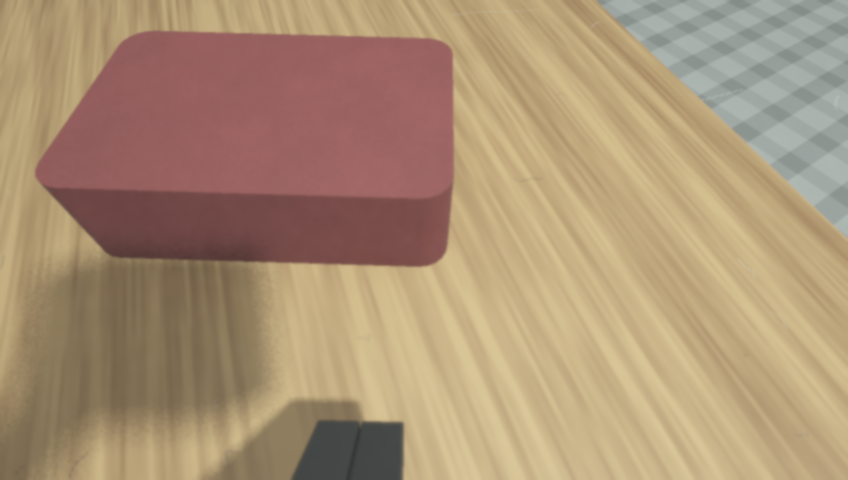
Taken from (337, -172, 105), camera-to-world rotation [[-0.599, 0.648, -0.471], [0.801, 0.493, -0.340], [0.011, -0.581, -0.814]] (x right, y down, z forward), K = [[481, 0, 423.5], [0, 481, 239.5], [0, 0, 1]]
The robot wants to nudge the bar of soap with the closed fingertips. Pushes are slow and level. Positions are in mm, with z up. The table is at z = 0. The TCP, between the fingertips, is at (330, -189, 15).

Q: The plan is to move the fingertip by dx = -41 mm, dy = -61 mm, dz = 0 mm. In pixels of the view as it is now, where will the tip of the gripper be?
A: (286, 173)

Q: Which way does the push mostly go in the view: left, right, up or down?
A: up

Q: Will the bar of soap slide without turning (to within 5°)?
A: Yes.

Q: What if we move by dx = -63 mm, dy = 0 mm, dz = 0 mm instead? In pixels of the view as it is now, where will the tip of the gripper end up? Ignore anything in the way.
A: (539, 236)

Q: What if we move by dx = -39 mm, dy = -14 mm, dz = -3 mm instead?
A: (429, 279)

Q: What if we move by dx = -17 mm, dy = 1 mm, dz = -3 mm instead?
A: (427, 401)
